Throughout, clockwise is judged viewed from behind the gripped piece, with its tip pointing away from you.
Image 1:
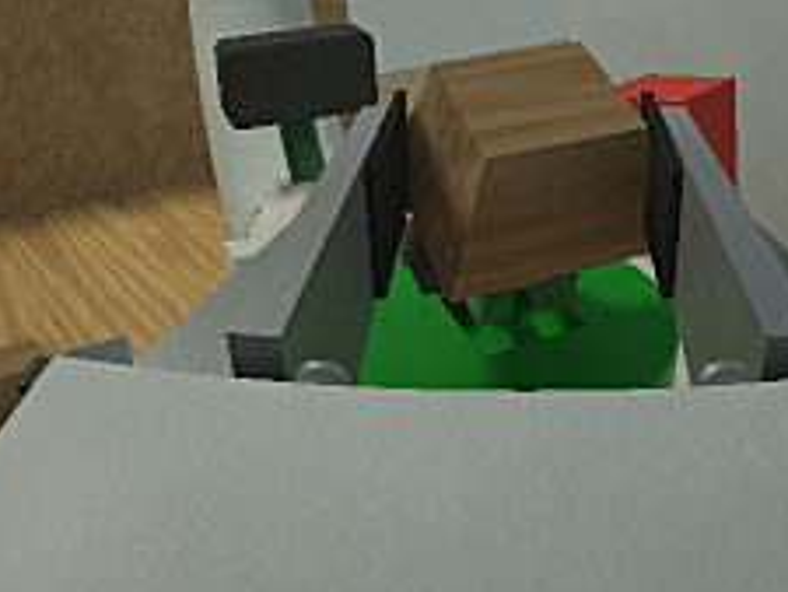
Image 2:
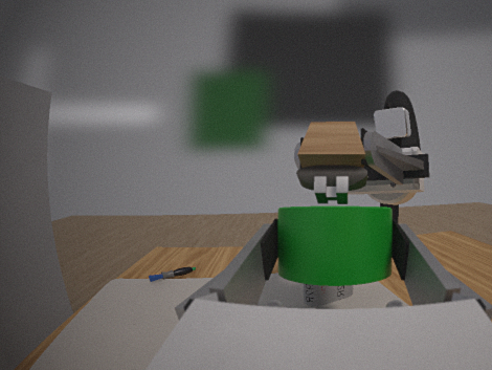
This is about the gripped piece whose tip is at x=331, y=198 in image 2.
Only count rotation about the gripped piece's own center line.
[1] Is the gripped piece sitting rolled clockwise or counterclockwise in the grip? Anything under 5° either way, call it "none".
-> counterclockwise
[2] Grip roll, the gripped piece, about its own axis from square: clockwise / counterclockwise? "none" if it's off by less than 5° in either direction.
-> counterclockwise
